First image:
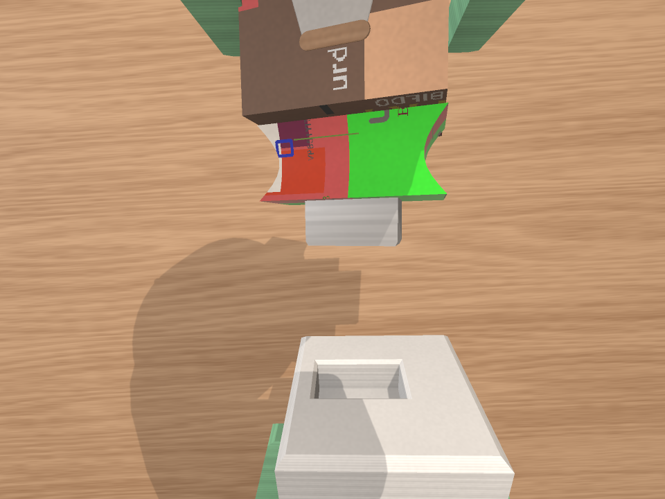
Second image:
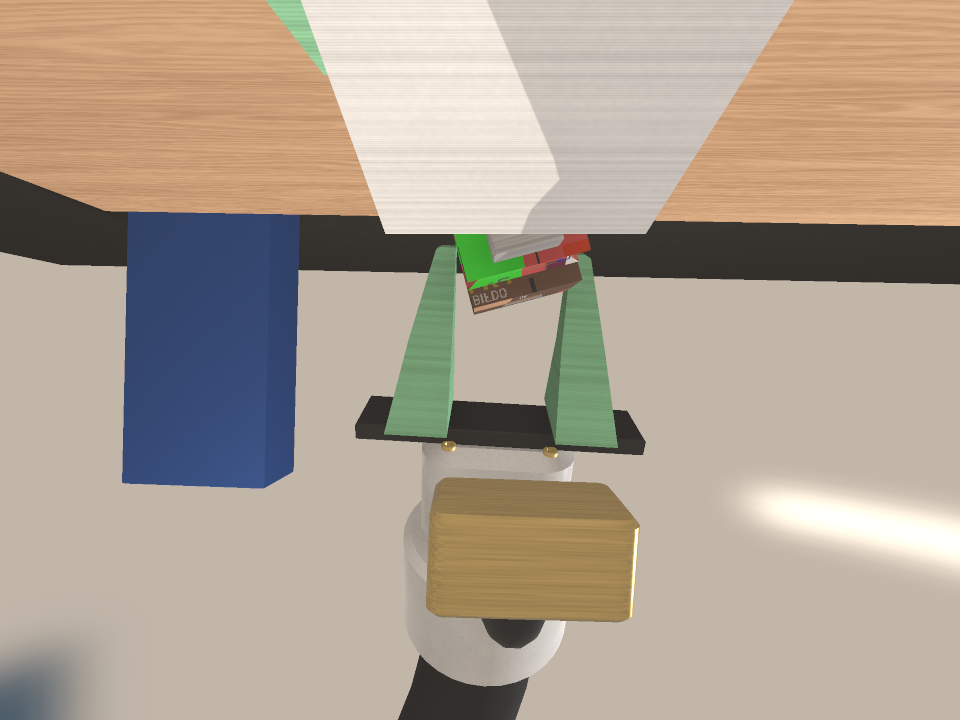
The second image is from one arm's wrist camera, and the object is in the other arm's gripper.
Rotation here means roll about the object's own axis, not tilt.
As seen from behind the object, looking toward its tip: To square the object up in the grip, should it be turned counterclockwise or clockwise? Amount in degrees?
18 degrees counterclockwise
